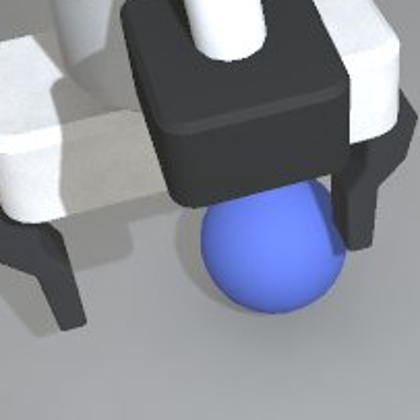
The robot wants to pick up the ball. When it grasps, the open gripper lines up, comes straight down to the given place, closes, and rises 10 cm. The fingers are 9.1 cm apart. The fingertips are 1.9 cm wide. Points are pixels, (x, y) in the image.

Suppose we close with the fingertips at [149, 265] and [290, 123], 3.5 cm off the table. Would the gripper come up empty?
Yes.
